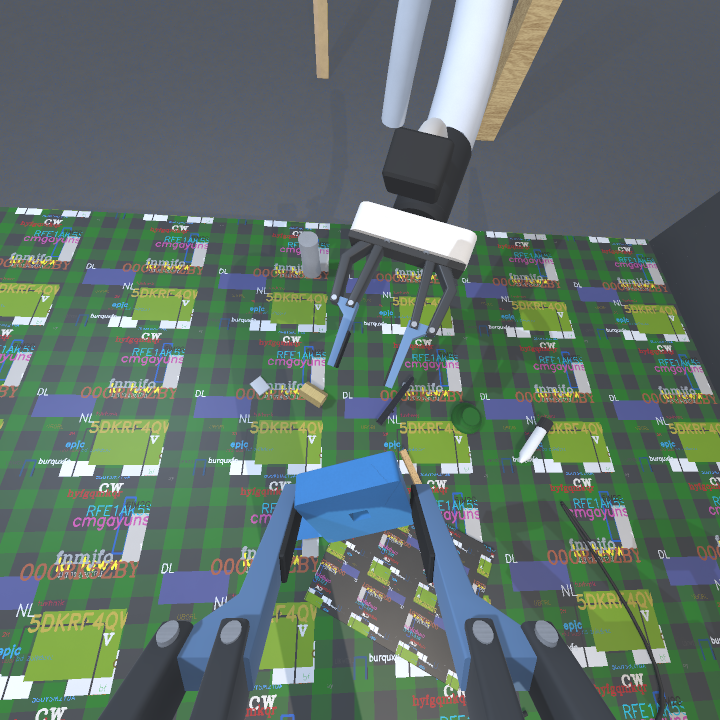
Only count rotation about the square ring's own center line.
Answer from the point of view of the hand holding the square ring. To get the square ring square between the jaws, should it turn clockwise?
yes
